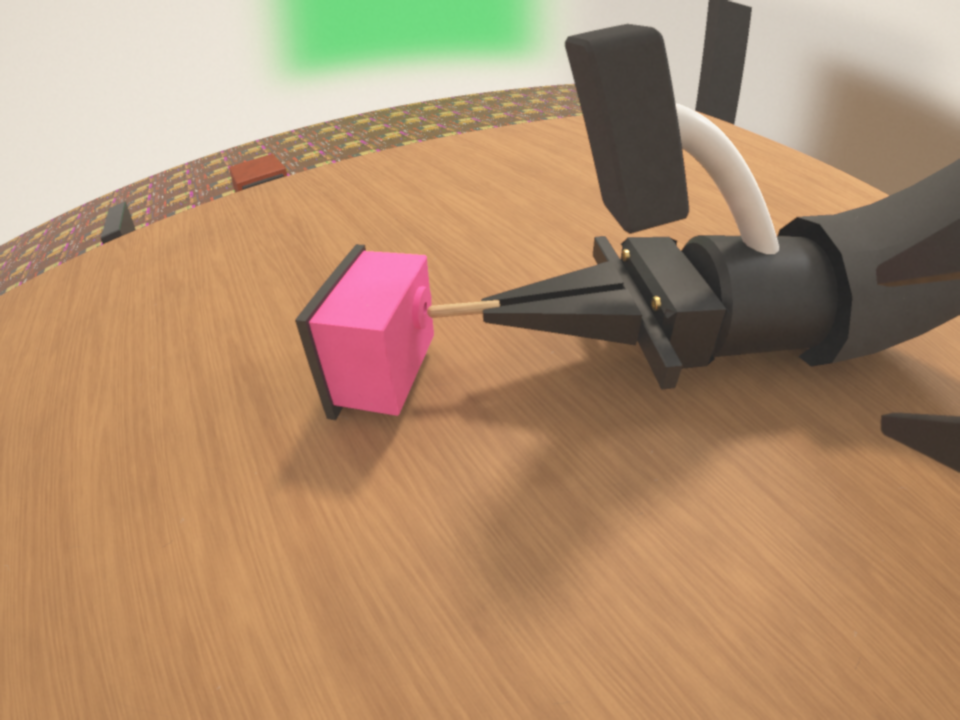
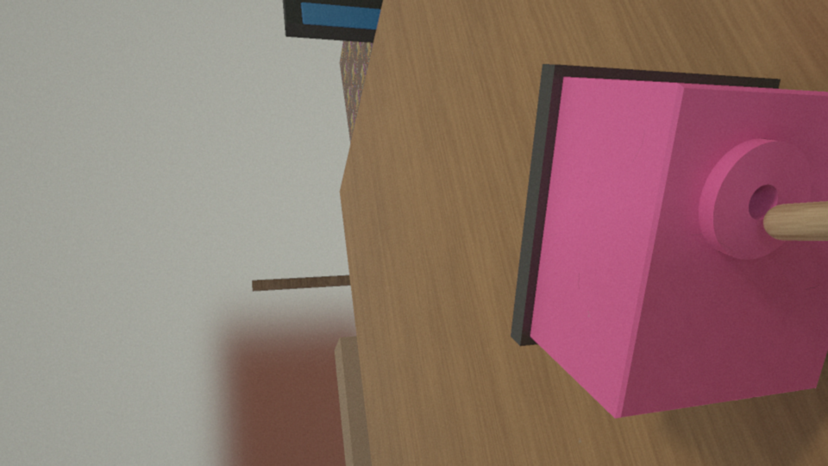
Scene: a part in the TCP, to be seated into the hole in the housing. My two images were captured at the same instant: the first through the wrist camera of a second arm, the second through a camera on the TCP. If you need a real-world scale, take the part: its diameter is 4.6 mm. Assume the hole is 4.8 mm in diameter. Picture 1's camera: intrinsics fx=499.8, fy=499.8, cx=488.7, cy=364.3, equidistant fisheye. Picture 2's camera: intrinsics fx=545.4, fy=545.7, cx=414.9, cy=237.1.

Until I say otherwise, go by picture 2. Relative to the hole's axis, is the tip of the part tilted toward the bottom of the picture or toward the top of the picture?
down
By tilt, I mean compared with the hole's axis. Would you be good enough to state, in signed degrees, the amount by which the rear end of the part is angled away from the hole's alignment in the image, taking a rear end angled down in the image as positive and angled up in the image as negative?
-17°
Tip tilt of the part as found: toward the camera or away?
As found, the tip is tilted 5° away from the camera.
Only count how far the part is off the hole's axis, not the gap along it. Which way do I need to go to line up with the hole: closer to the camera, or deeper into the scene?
Closer to the camera.
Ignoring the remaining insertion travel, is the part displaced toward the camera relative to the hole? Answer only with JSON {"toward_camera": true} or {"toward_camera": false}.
{"toward_camera": false}
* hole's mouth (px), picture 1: (425,308)
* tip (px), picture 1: (427,312)
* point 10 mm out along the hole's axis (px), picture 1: (451,310)
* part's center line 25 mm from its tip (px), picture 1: (494,306)
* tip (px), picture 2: (768,222)
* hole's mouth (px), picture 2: (763,202)
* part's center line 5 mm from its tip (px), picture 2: (806,221)
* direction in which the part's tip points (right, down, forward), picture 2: [-0.27, 0.00, 0.96]
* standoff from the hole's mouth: 1.4 mm
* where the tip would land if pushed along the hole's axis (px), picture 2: (759,219)
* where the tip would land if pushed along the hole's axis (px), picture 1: (423,312)
